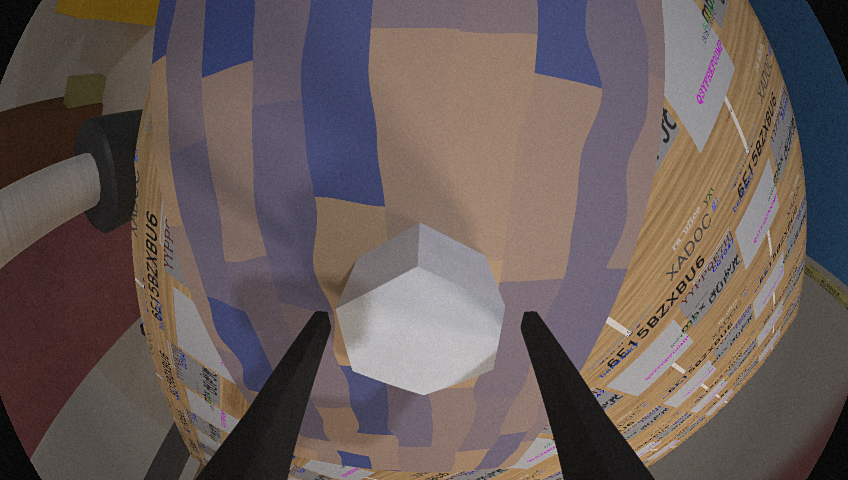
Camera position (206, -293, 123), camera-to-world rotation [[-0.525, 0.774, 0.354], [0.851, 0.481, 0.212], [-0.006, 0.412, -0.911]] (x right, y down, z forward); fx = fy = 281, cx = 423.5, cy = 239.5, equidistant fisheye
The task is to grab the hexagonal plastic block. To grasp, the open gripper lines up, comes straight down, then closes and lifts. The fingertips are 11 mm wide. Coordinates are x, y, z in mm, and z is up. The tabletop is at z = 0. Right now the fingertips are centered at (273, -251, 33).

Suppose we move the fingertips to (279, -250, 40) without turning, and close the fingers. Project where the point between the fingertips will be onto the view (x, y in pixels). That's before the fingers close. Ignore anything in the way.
(421, 343)

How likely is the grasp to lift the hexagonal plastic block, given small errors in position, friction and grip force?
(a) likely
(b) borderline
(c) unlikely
b

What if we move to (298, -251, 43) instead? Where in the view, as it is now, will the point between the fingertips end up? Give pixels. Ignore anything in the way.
(395, 371)

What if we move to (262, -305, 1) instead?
(340, 213)

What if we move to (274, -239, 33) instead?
(448, 334)

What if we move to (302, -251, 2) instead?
(398, 318)

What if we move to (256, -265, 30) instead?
(417, 275)
